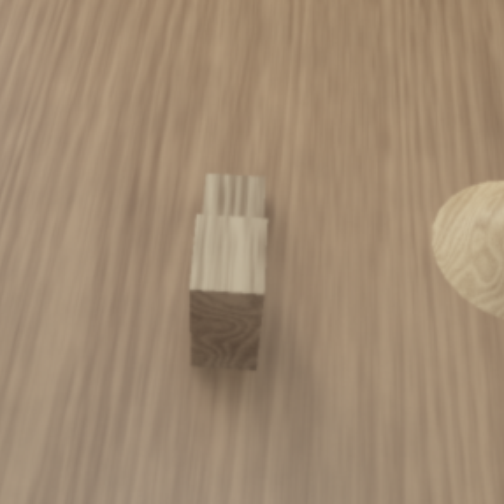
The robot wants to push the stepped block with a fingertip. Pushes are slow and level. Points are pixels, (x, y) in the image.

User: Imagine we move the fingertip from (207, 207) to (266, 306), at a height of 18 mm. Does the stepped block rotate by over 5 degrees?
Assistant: Yes
